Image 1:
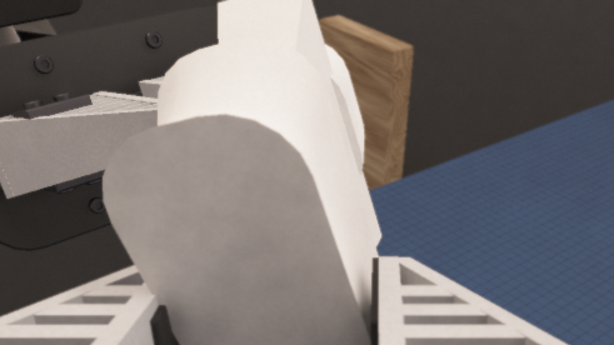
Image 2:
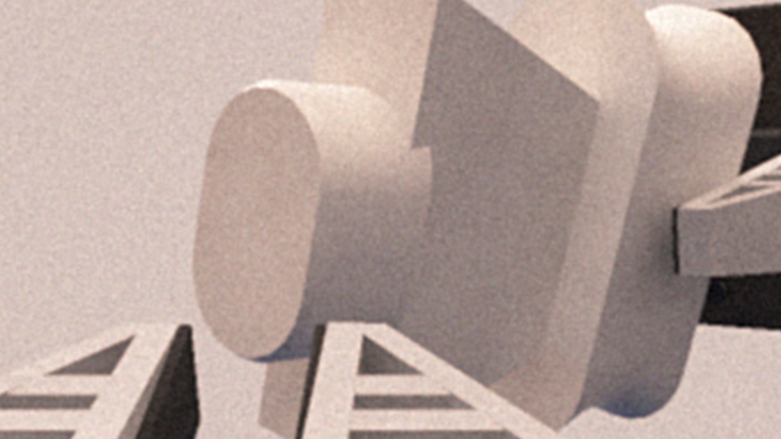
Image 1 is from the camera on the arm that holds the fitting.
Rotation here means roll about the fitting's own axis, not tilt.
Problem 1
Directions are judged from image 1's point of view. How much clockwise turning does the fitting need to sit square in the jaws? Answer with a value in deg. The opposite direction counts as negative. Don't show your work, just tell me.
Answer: 14
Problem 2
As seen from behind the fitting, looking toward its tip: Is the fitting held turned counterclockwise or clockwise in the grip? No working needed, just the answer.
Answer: counterclockwise
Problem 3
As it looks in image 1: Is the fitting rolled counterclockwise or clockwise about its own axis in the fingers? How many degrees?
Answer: counterclockwise, 14°
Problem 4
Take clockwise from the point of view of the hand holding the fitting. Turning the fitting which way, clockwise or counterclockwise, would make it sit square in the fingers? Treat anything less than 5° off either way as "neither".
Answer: clockwise
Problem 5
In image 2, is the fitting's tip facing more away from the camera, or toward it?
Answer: toward
